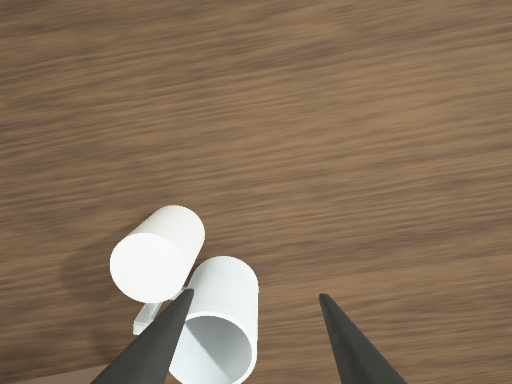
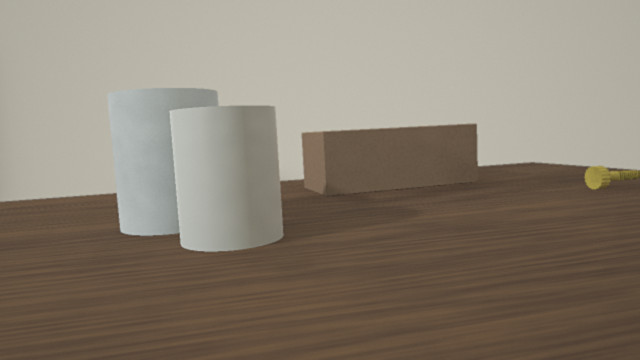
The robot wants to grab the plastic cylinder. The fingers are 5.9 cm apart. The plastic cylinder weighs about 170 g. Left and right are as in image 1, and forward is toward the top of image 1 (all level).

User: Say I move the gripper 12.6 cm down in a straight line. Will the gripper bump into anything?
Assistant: No.
